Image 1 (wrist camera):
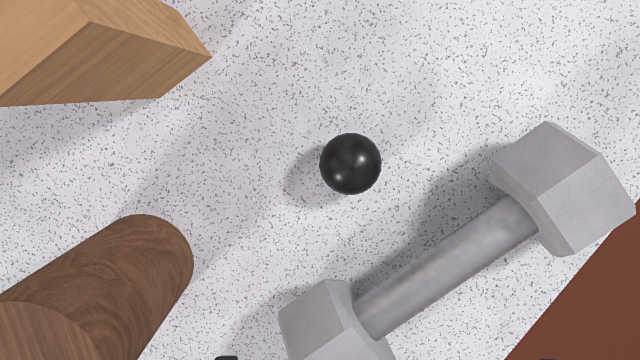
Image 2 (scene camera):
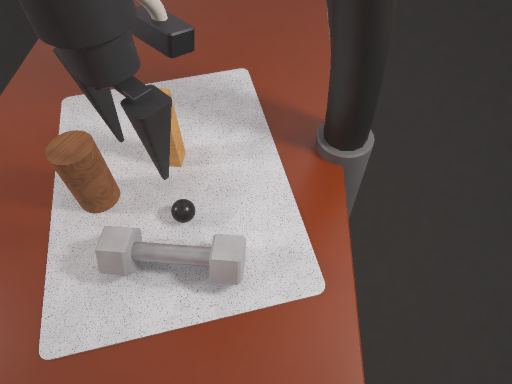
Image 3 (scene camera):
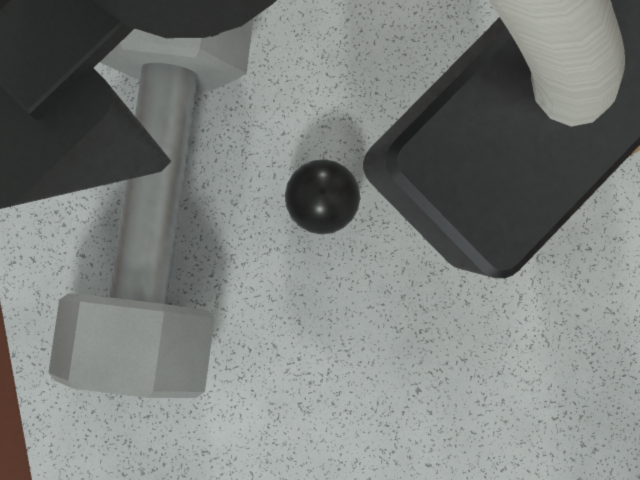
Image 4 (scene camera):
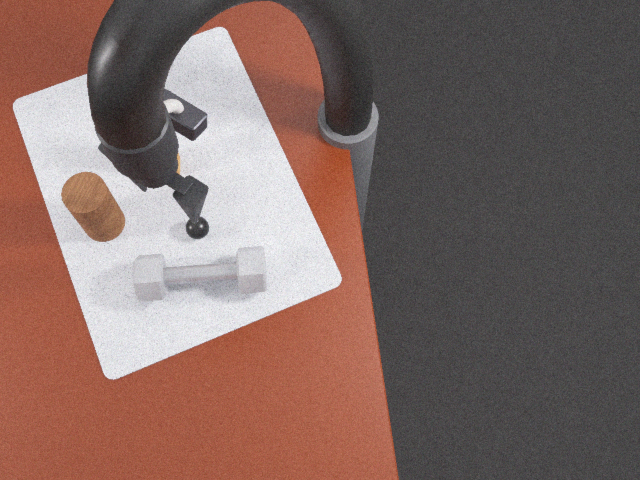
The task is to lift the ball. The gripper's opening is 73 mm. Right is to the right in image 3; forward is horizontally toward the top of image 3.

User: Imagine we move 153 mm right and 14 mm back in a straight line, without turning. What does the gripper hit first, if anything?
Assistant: Nothing
